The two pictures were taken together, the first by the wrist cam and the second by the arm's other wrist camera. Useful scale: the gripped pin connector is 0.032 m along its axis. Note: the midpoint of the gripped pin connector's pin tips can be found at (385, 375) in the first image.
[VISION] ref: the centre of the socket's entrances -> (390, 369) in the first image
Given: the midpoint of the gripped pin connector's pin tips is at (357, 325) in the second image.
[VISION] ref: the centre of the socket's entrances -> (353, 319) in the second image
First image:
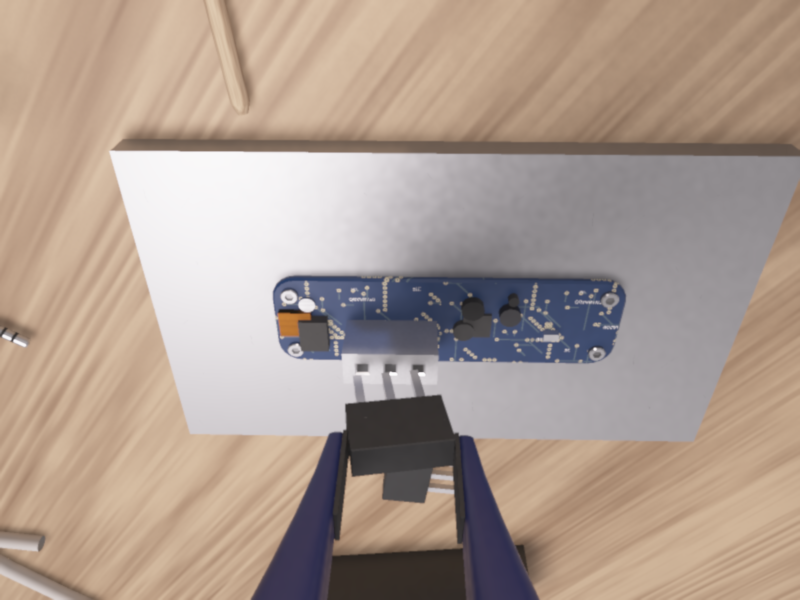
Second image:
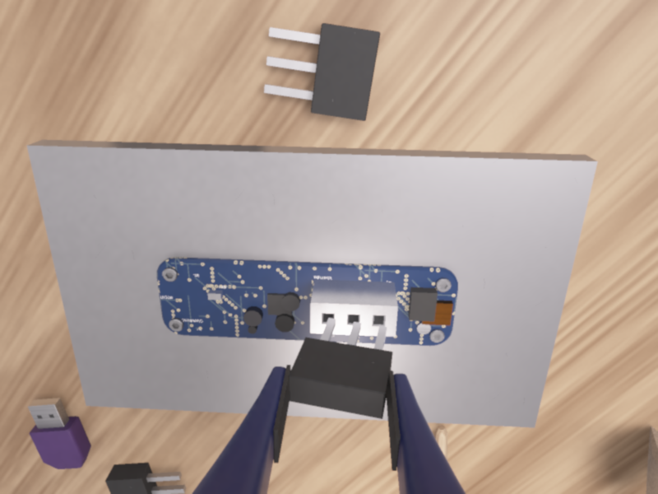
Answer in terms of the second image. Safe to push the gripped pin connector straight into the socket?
No. Swing the gripped pin connector's tail end 10 degrees right and 3 degrees closer to the camera, pivoting on its tip. Shift the gripped pin connector 1 mm left. Then push it straight in.
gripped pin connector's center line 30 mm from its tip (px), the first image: (402, 453)
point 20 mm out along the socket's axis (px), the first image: (387, 421)
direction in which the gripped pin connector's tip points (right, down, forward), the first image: [-0.16, -0.52, 0.84]
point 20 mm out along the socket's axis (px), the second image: (353, 358)
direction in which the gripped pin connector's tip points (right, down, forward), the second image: [0.23, -0.45, 0.86]
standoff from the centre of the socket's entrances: 3 mm
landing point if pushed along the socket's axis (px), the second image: (357, 320)
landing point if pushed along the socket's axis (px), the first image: (385, 369)
